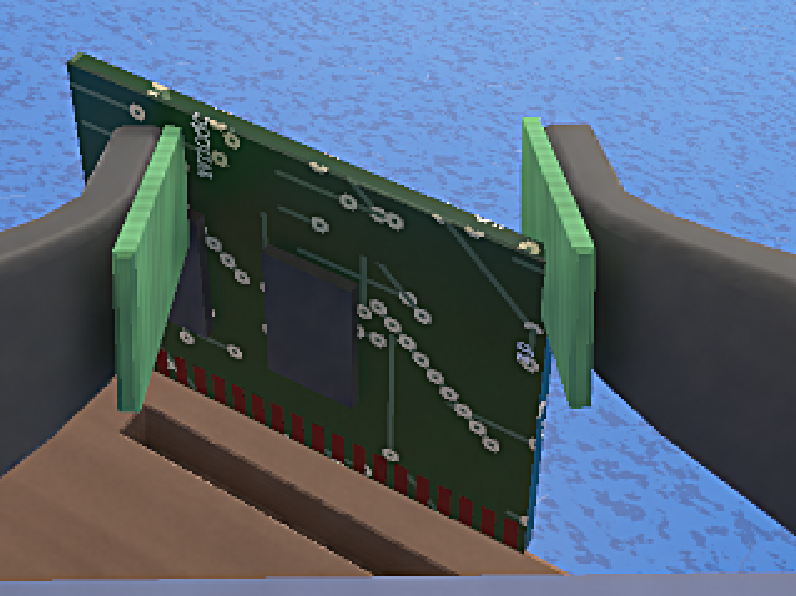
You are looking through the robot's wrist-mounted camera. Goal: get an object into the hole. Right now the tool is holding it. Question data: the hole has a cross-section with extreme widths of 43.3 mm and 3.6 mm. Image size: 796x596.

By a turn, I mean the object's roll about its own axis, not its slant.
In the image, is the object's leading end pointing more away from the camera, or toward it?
Away
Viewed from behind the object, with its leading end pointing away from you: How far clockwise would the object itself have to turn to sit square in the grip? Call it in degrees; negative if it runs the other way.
-31
